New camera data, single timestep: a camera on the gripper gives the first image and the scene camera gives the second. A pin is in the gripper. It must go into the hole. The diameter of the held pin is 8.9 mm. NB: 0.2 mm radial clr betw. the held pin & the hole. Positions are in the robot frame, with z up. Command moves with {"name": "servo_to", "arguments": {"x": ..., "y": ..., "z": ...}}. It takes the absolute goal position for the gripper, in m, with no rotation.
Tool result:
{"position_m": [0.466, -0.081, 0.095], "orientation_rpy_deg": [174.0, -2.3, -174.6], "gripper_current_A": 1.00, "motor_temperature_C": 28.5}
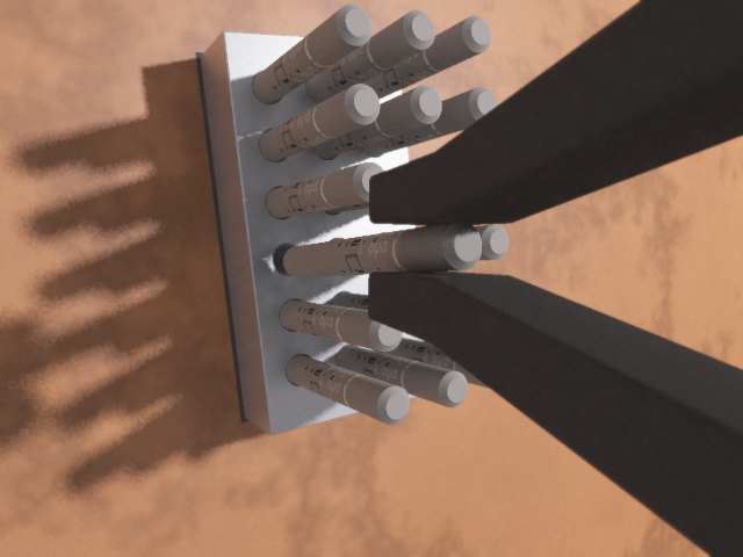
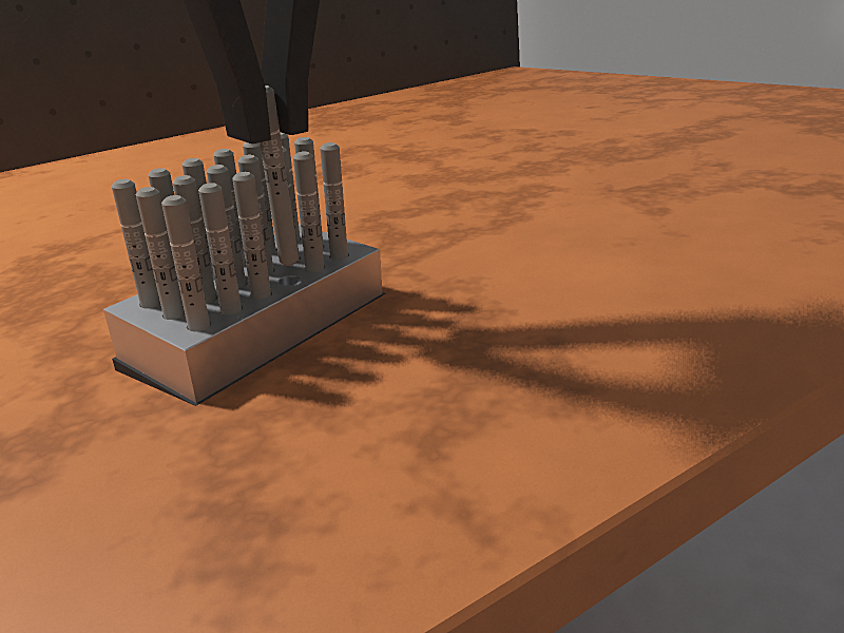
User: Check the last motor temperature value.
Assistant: 28.5 C
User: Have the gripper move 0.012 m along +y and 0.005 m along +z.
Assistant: {"name": "servo_to", "arguments": {"x": 0.466, "y": -0.069, "z": 0.100}}
